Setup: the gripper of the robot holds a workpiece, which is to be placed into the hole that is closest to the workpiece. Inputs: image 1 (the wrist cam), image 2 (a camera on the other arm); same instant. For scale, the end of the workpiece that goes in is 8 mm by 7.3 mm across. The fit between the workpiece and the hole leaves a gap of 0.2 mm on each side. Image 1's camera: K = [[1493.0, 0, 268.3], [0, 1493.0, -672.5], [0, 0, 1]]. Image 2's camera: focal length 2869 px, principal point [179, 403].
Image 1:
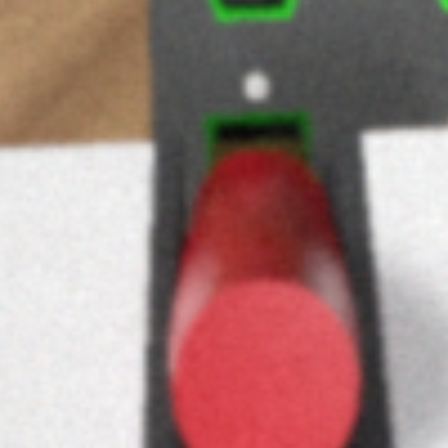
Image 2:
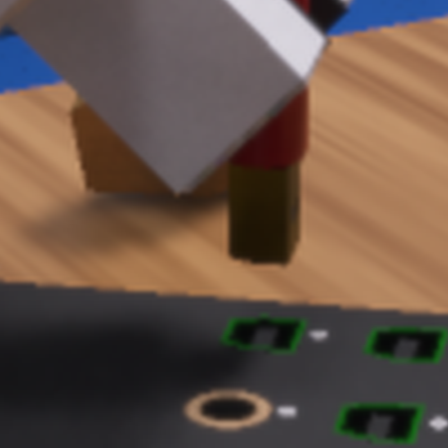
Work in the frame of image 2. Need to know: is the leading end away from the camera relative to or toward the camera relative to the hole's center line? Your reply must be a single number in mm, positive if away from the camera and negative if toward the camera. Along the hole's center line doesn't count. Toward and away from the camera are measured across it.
0.0
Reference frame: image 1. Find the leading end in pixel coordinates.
[259, 190]
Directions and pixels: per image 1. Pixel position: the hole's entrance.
[258, 167]
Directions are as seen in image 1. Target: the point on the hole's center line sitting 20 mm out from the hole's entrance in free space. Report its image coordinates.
[260, 215]
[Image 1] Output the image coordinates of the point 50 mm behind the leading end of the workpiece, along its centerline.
[265, 380]
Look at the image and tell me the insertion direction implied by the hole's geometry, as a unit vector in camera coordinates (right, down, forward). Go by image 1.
[-0.01, 0.34, 0.94]
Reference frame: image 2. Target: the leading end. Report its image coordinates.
[263, 251]
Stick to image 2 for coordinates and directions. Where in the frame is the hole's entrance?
[263, 333]
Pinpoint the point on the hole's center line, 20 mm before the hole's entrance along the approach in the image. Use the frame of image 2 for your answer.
[263, 173]
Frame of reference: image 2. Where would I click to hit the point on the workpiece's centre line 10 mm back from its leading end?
[263, 170]
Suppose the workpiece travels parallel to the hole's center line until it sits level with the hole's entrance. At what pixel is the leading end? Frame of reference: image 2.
[263, 333]
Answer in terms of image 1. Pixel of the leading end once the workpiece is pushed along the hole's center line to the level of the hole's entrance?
[259, 167]
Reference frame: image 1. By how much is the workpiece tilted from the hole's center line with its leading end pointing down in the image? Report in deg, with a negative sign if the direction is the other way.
0
